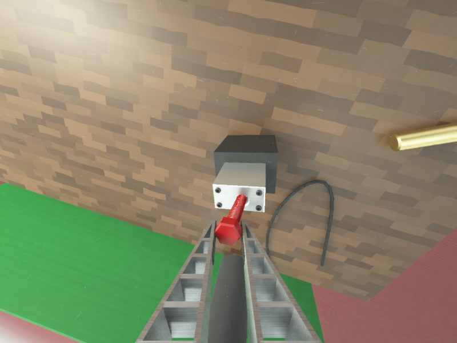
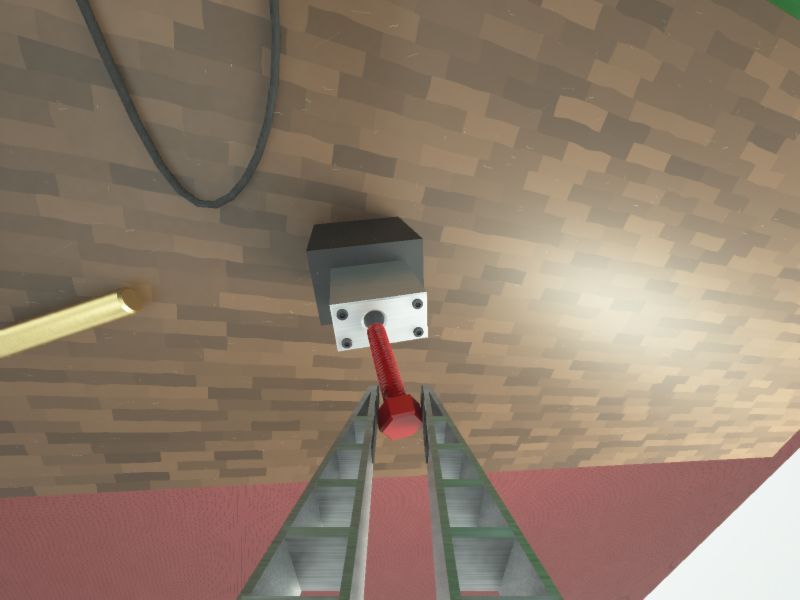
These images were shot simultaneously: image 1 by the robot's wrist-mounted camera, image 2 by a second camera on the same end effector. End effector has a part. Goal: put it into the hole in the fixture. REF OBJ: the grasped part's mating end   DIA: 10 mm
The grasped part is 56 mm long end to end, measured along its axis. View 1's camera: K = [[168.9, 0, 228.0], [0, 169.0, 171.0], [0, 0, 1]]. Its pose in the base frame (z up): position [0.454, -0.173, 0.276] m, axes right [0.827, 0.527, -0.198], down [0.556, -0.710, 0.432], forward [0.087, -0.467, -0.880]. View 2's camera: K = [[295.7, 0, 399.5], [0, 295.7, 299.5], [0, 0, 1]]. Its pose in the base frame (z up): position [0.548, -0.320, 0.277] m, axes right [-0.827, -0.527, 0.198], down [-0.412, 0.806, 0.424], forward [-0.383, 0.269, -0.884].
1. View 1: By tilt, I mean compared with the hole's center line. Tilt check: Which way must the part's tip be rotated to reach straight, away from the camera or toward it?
The tip must be rotated 10° toward the camera.

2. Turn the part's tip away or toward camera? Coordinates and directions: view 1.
toward
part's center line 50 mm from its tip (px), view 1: [228, 229]

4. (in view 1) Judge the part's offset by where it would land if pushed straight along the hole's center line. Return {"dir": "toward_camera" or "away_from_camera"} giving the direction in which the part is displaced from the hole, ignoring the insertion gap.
{"dir": "toward_camera"}
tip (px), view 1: [241, 198]
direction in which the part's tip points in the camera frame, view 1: [0.25, -0.26, 0.93]
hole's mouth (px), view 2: [374, 321]
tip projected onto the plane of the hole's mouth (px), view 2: [375, 327]

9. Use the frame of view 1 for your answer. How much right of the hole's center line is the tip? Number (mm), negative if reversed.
-0.8
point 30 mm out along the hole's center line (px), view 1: [237, 222]
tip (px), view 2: [375, 330]
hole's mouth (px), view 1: [242, 200]
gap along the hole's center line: 2.7 mm

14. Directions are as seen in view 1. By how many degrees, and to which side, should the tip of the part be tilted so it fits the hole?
4° to the left
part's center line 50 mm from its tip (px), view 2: [399, 413]
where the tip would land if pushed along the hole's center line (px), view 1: [242, 197]

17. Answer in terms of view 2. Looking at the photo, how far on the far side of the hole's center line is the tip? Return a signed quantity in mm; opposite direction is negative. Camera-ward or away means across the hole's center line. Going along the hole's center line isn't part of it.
4.0

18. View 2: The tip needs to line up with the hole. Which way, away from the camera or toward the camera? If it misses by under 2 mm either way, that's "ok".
toward
